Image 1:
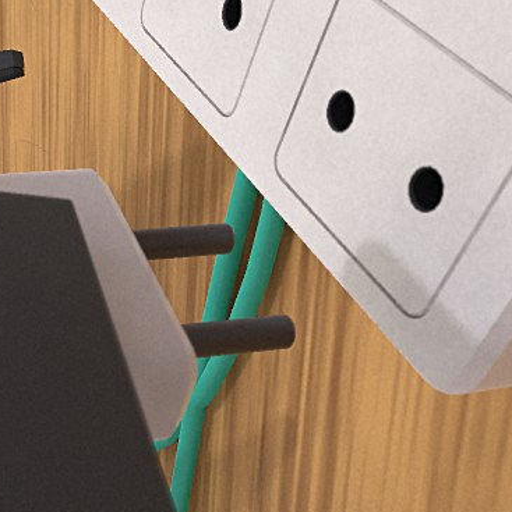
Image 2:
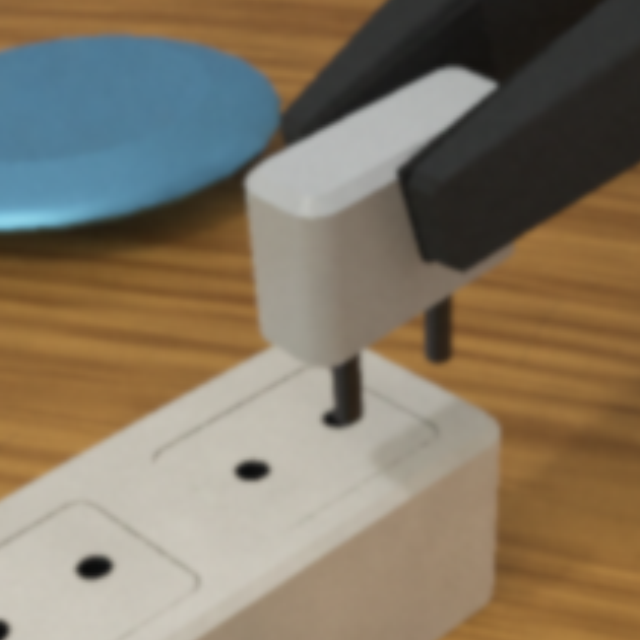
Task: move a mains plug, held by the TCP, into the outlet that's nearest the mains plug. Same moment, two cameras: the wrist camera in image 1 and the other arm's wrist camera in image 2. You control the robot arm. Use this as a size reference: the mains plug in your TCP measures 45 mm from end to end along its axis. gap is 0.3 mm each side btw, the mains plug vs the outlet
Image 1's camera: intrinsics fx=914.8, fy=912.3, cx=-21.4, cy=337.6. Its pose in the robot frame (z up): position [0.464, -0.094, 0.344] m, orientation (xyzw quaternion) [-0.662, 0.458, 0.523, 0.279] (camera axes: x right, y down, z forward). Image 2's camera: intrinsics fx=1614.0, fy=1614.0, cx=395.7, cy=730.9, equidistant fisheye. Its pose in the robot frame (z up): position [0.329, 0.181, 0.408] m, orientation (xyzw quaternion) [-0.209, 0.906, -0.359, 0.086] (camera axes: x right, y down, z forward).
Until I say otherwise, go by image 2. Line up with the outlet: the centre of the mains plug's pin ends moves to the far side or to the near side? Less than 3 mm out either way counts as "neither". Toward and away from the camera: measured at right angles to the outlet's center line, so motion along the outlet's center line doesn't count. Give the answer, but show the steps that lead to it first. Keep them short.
Image 2: tip at (394, 386), outlet at (296, 443)
Image 1: tip at (257, 282), outlet at (380, 148)
Let g be the gap along the axis, d the offset away from image 2's camera, and s the offset to the right in image 2
s ≈ 15.4 mm
In image 2 it looks 7.8 mm out along the axis: 0.81 g + 0.59 d - 0.02 s = 7.8
In image 1 it looks 14.8 mm out along the axis: 0.75 g - 0.65 d - 0.14 s = 14.8
Solving: g = 15.8 mm, d = -7.9 mm
Answer: Far side

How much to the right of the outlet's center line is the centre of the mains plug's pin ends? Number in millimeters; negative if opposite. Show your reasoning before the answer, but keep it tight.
Tip at (394, 386), outlet at (296, 443)
Gap along the axis ≈ 15.8 mm
Pushed straight in, it lands at (395, 470)
Its miss has a component of 98.1 px right
Scale that way ≈ 6.37 px/mm
Offset = 98.1 / 6.37 = 15.4 mm
Answer: 15.4

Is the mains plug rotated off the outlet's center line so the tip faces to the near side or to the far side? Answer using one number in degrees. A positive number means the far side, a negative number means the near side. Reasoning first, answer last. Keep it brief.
If it were straight, the mains plug would be seen about 56° from end-on
It's seen about 50° from end-on
Its back end leans 56 - 50 = 6° to the near side, so its tip points to the far side
Answer: 6
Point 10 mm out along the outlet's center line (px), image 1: (316, 152)
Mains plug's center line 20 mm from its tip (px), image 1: (116, 294)
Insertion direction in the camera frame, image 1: [0.95, -0.11, 0.30]
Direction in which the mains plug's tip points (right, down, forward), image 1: [0.98, -0.09, 0.20]
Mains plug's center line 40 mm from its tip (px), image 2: (387, 160)
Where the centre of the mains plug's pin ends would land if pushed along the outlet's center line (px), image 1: (355, 271)

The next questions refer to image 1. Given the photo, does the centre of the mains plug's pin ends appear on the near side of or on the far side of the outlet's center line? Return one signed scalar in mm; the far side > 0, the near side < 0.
5.8

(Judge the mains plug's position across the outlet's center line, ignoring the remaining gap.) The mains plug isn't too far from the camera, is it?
Yes, it is.
